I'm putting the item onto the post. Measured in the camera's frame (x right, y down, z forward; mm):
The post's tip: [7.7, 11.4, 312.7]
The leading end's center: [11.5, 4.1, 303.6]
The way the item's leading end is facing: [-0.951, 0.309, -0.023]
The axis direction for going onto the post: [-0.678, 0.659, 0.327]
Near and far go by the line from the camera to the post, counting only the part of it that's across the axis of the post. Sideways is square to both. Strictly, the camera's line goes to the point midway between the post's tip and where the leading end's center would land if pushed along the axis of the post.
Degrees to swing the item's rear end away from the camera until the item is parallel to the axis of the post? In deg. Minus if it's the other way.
-22

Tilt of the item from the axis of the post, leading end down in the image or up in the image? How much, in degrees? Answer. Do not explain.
up, 25 degrees

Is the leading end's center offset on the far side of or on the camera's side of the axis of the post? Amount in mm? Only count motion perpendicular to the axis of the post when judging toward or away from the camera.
camera's side, 6 mm

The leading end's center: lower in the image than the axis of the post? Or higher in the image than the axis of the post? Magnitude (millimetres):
higher, 2 mm
